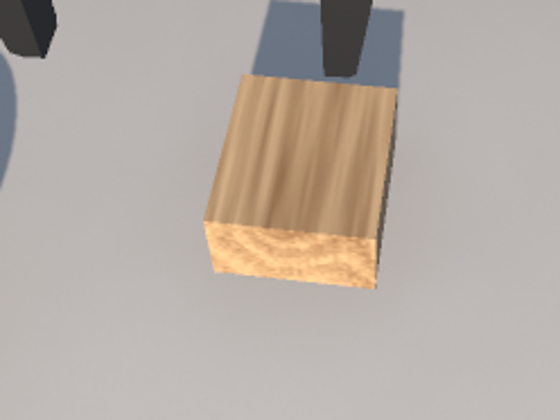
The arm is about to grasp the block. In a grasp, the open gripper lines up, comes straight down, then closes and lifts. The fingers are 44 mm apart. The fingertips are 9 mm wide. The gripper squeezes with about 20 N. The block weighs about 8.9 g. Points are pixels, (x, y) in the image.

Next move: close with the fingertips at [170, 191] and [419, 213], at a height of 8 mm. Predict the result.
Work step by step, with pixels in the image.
Way in: clear.
The fingers overlap it by 7 mm from their tips.
Width at the pads: 28 mm
Once gripped, the pads press on it head-on.
Weight: about 8.9 g
Center of mass: [307, 179], 6 mm horizontally from the middle of where it's gripped
The pads can hold that.
Answer: It's held firmly, and lifts cleanly.
